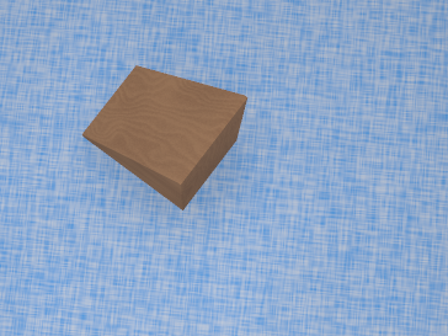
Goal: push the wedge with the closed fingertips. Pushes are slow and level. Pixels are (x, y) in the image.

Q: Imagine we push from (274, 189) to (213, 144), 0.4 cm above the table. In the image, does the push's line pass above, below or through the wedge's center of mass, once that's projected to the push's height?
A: Above it

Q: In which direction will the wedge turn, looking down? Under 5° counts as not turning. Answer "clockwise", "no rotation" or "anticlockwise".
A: anticlockwise
